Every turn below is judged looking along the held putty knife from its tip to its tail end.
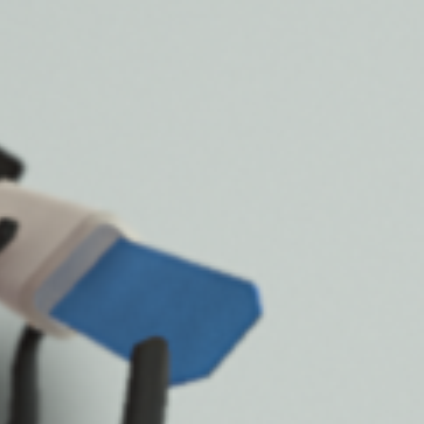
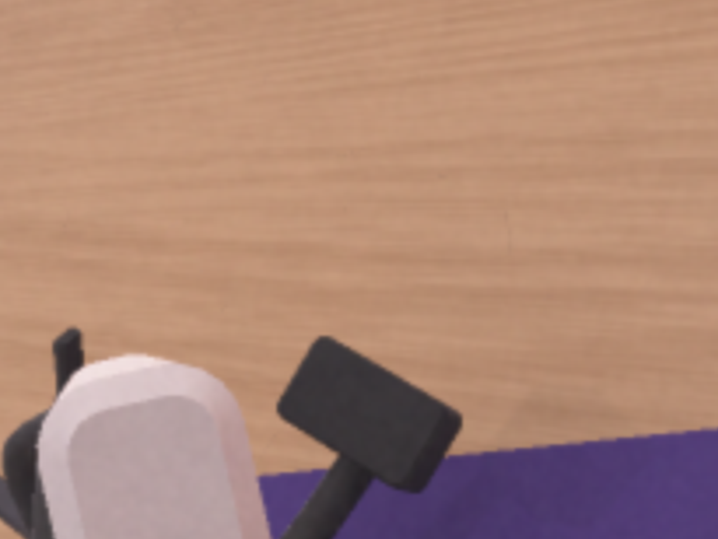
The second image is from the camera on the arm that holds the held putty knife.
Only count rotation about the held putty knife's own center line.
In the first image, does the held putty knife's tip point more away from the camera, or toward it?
Toward
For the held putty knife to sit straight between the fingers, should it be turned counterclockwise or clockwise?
Counterclockwise
